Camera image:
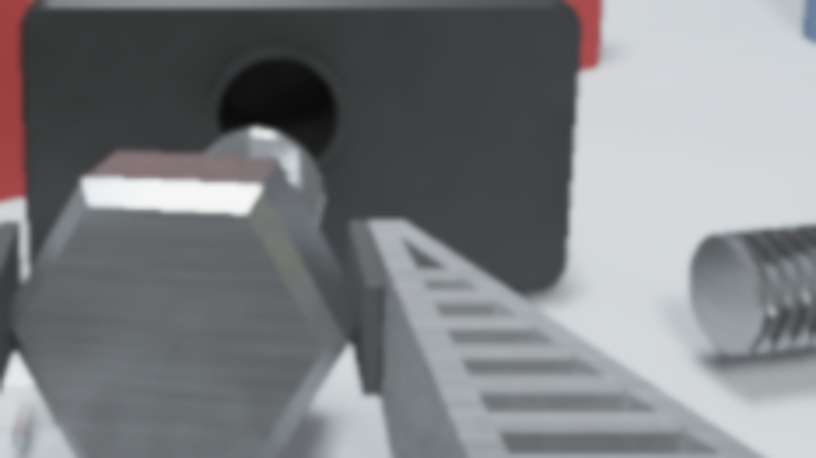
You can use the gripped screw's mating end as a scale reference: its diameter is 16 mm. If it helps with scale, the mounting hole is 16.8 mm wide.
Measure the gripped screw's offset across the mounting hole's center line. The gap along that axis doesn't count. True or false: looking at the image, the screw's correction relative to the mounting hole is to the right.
True
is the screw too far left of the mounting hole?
yes
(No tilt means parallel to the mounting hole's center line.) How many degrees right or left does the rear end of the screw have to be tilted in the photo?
9° right.
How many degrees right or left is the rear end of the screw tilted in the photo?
9° left.
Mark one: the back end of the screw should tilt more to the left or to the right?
right
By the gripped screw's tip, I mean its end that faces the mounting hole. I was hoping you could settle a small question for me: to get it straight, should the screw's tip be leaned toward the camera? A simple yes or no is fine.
Yes
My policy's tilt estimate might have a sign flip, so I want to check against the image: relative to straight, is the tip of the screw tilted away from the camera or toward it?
The tip is tilted away from the camera.
